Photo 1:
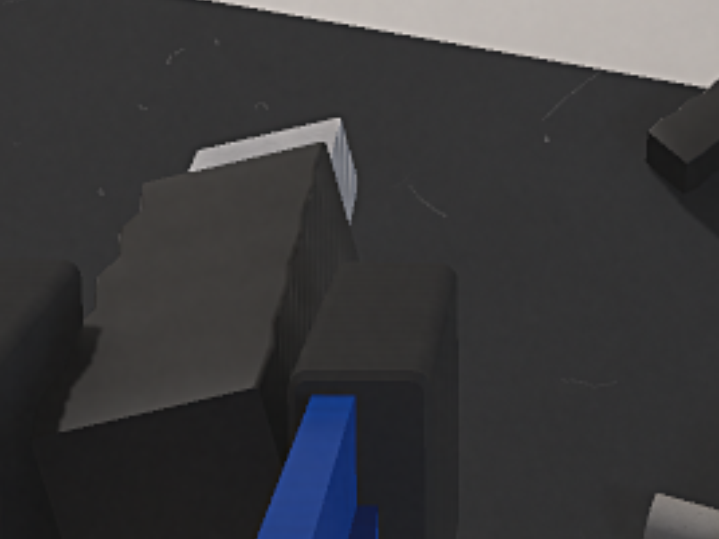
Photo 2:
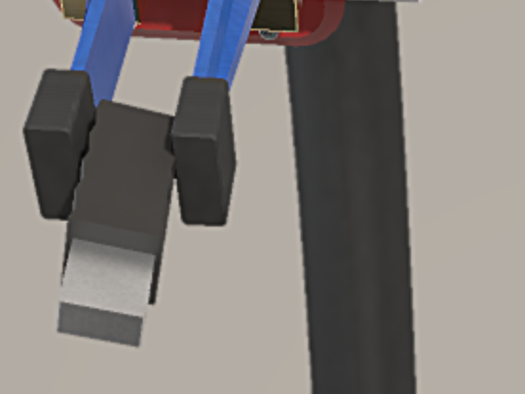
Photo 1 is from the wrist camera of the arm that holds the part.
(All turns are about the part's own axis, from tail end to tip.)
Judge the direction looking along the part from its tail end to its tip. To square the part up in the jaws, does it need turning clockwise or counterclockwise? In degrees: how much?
13° clockwise

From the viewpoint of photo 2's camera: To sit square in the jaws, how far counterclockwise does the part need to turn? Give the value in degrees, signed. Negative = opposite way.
13

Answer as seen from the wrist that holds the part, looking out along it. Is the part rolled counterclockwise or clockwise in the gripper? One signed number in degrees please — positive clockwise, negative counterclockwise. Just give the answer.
-13
